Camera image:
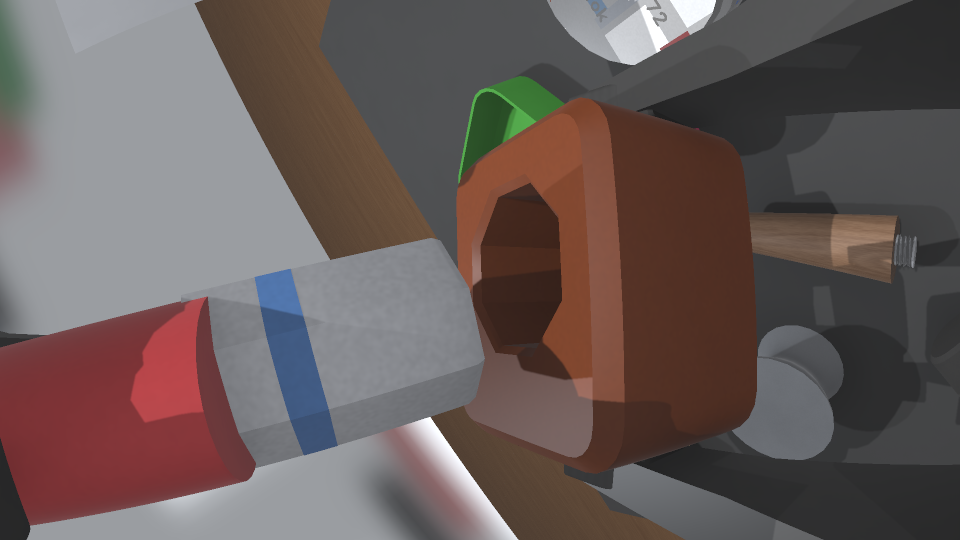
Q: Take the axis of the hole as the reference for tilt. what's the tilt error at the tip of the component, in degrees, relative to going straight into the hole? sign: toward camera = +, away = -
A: +3°
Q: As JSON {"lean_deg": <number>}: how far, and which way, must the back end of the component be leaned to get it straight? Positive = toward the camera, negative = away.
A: {"lean_deg": 3}
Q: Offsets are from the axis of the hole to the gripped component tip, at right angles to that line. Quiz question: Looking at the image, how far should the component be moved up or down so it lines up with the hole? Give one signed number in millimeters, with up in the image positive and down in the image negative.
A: +6 mm
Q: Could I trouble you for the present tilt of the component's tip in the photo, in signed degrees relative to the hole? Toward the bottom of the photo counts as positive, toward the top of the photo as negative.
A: -13°
